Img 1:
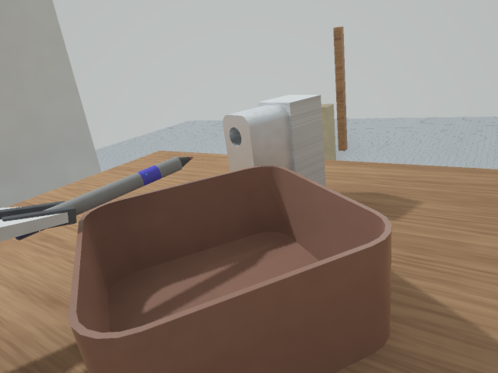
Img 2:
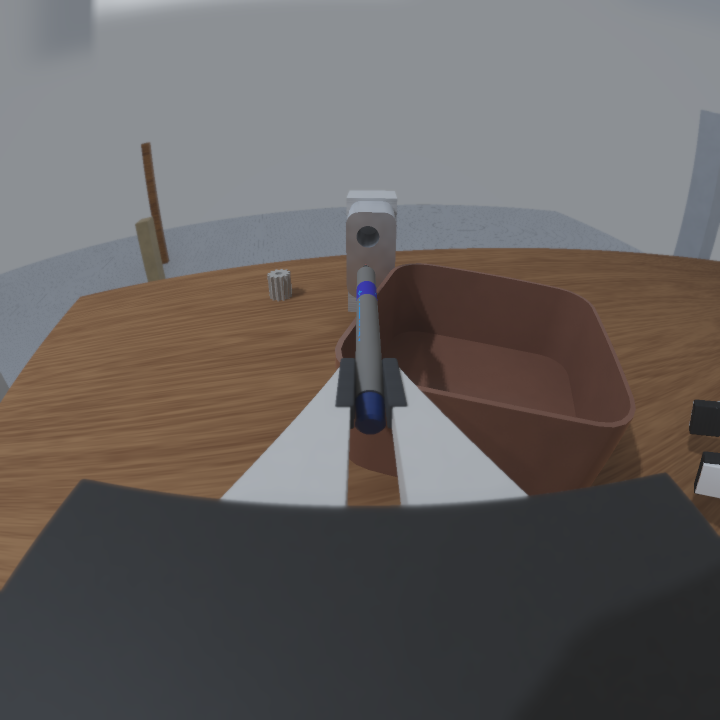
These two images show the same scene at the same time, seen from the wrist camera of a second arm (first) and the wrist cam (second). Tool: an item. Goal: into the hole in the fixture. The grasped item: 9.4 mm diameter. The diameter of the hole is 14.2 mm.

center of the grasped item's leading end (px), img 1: [192, 157]
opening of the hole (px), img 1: [235, 136]
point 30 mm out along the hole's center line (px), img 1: [200, 147]
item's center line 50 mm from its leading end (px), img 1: [124, 185]
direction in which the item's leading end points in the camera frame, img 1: [0.73, -0.39, 0.57]
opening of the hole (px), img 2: [367, 236]
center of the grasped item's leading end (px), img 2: [365, 265]
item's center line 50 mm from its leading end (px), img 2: [367, 315]
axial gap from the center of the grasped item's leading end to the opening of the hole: 37.3 mm
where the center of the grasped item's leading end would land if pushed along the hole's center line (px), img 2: [367, 244]
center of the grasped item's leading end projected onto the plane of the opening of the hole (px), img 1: [235, 143]

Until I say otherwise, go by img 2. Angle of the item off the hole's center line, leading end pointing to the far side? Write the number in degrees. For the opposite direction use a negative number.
-4

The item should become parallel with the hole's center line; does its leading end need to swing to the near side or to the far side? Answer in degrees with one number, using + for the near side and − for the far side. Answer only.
-4

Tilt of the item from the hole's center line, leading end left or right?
left

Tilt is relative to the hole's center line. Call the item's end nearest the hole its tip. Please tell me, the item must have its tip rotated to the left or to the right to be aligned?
To the right.

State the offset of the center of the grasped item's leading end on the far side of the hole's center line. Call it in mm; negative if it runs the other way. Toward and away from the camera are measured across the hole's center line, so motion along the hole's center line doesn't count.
5.1

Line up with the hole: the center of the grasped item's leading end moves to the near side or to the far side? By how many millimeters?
near side, 5.1 mm
